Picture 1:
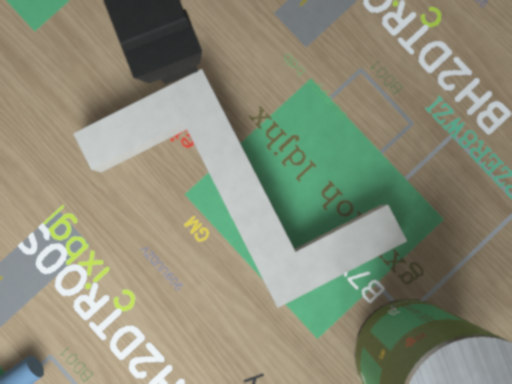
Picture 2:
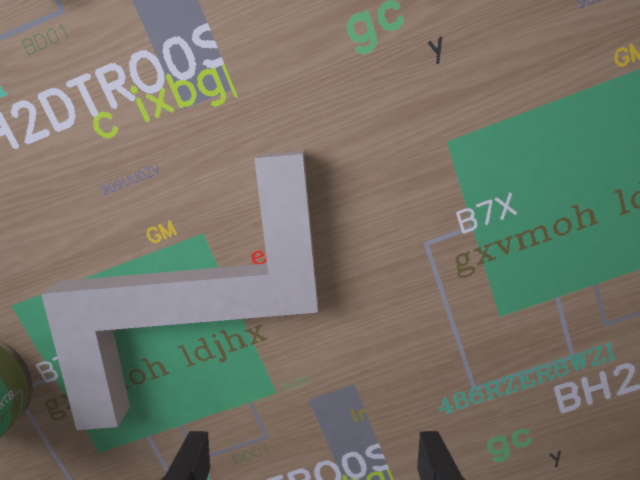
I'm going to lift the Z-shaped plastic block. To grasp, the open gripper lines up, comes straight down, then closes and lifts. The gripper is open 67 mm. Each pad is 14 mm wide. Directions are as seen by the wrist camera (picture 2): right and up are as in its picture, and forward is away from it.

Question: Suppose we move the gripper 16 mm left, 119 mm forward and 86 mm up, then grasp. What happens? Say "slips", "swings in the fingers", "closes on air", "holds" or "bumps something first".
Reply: holds

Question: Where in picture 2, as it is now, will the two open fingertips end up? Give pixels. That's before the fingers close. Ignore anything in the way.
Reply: (229, 206) and (346, 207)
